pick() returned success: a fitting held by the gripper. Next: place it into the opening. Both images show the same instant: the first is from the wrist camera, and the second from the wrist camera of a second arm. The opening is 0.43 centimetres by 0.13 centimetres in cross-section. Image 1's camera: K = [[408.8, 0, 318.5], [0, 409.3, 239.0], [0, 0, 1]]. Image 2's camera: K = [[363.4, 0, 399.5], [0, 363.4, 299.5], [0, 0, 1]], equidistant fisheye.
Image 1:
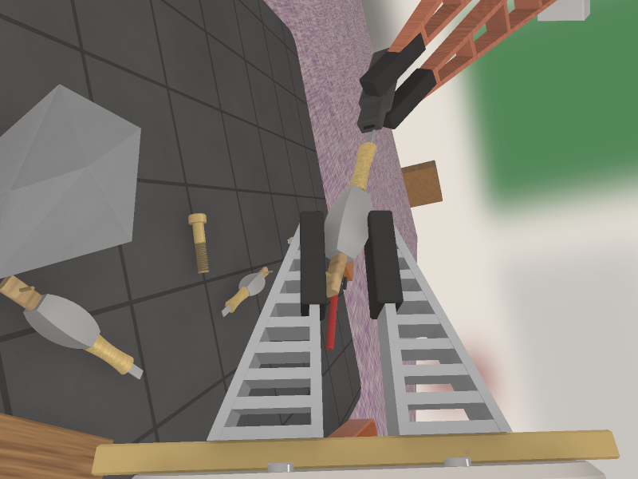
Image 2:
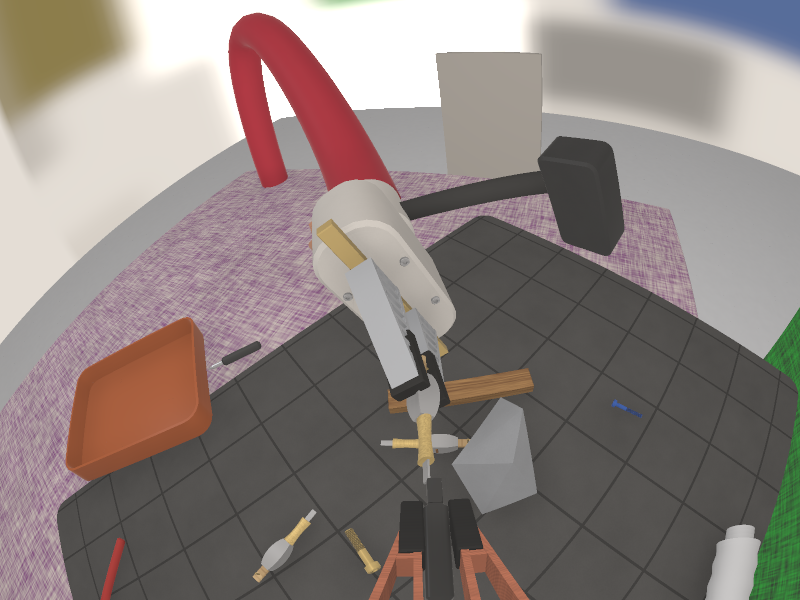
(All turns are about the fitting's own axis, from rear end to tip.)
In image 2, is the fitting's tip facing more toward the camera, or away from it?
toward
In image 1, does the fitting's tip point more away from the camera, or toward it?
away
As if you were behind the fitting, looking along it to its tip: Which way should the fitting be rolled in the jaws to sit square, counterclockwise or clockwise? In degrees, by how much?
counterclockwise, 32°
